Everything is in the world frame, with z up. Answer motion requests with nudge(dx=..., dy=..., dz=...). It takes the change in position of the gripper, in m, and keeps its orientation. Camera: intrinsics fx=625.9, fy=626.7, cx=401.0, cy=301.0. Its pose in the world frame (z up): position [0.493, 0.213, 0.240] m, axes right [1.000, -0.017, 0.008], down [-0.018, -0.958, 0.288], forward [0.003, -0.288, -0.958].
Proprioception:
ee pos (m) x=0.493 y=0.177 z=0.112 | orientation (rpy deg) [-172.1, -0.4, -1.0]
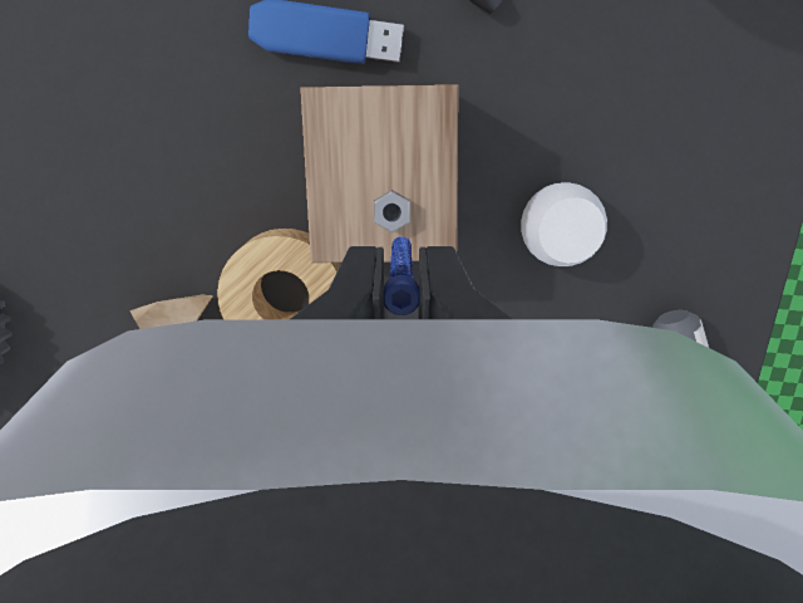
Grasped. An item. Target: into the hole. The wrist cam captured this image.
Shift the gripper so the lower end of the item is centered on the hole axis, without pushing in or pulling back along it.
nudge(dx=-0.003, dy=0.002, dz=0.000)
